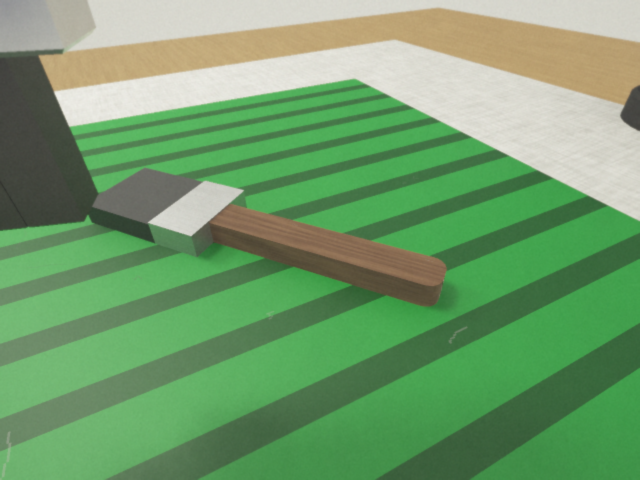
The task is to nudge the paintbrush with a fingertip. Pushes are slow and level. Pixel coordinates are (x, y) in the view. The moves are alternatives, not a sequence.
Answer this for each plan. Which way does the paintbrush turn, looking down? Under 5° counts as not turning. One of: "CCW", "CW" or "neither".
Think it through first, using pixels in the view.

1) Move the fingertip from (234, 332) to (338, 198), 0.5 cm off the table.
Center of mass: (225, 223)
Looking along the push, its line passes 4.3 cm right of the center of mass.
Pushing on the right turns it counterclockwise.
Answer: CCW

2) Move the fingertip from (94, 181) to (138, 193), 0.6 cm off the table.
Center of mass: (225, 223)
Looking along the push, its line passes 0.4 cm left of the center of mass.
That leaves almost no lever to turn it.
Answer: neither
